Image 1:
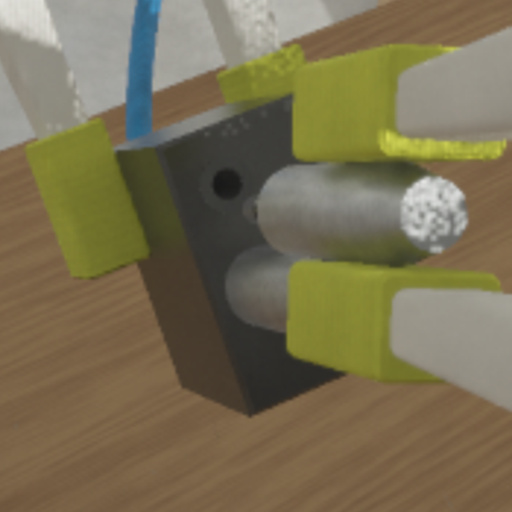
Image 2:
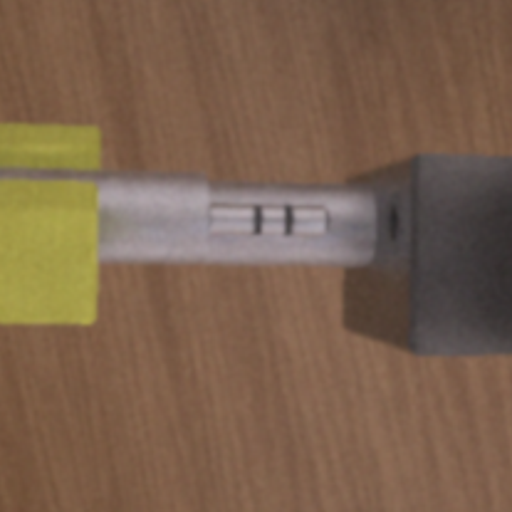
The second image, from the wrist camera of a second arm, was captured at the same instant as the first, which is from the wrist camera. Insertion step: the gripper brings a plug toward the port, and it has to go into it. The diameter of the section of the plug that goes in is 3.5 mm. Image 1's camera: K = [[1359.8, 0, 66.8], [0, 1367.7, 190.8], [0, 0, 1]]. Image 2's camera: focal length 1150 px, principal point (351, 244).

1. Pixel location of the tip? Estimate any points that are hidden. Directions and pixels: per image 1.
(254, 209)
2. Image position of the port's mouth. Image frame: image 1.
(227, 184)
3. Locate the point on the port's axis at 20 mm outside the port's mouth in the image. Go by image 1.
(288, 182)
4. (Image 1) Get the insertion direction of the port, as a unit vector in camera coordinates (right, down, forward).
[-0.23, 0.00, 0.97]
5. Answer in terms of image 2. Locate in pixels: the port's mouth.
(394, 223)
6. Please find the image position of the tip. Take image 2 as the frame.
(327, 220)
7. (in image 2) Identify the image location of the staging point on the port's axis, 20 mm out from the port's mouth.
(217, 219)
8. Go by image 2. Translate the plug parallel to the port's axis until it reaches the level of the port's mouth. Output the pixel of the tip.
(387, 222)
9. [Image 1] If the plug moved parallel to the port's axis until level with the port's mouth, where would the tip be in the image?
(234, 209)
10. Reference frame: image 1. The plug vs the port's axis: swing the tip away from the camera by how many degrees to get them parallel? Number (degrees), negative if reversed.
0
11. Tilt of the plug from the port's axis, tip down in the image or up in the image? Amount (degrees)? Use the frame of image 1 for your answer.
0°
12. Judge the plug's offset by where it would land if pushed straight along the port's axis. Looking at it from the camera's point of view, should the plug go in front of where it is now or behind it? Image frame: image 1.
front
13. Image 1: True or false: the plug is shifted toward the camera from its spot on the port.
False
